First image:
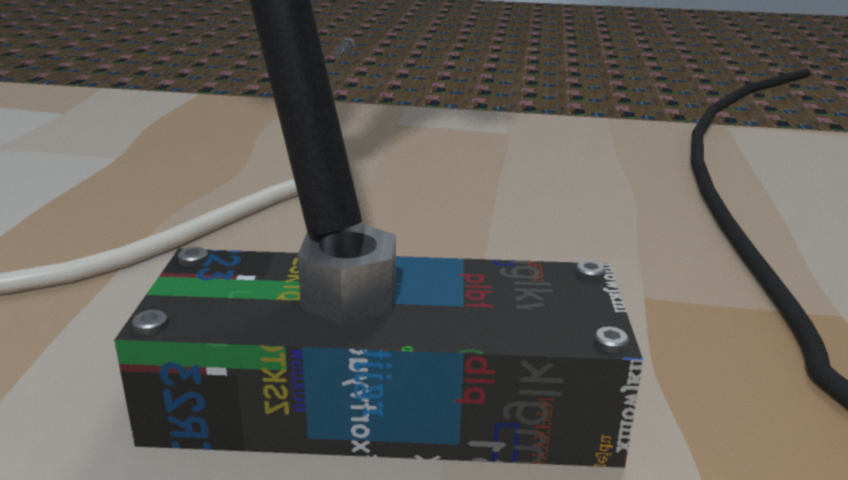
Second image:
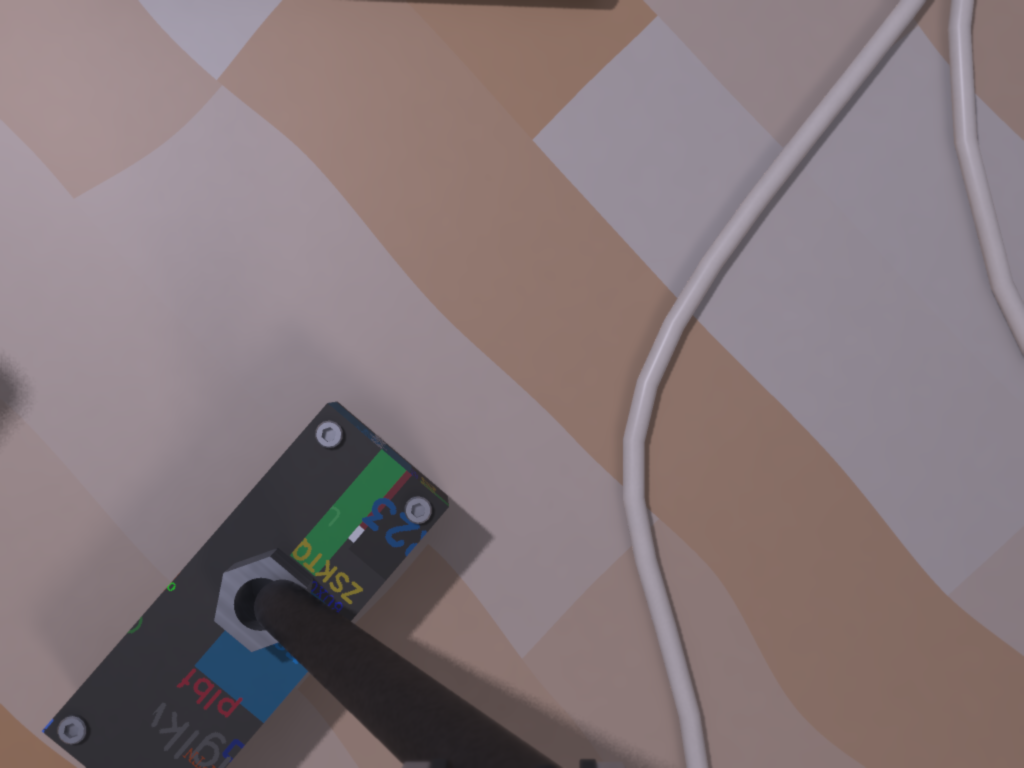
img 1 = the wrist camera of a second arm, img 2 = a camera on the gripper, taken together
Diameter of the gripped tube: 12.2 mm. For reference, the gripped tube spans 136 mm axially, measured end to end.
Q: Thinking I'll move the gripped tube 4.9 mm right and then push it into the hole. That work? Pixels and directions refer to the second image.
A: Not yet. That move goes the wrong way. Tilt the gripped tube's back end 20.6 degrees left, pivoting on its tip. Shift the gripped tube 4.9 mm left. Then push it straight in.
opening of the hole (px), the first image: [348, 244]
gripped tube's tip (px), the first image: [335, 227]
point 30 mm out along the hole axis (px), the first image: [343, 109]
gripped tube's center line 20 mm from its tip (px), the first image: [313, 136]
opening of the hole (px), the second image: [260, 604]
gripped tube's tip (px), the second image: [280, 605]
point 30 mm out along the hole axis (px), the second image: [236, 634]
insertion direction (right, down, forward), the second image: [-0.08, 0.00, 1.00]
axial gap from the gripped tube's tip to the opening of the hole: 2.3 mm
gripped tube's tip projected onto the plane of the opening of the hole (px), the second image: [281, 603]
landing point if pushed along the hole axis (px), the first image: [335, 236]
